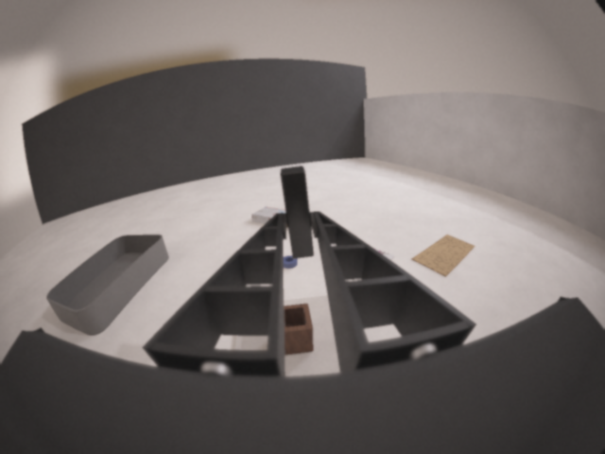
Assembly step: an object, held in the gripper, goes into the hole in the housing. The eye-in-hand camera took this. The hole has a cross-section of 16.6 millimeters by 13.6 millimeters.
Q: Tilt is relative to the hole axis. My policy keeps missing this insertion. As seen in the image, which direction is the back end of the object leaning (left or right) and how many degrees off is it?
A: Left, 3 degrees

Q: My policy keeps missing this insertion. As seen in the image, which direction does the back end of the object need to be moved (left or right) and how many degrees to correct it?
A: Right, 3 degrees

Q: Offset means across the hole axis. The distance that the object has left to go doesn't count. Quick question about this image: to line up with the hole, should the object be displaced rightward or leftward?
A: It should be displaced leftward.

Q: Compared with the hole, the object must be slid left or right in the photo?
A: Left

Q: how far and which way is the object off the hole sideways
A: 7.6 mm right

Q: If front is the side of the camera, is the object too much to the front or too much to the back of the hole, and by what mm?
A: Too much to the back, 3.0 mm.
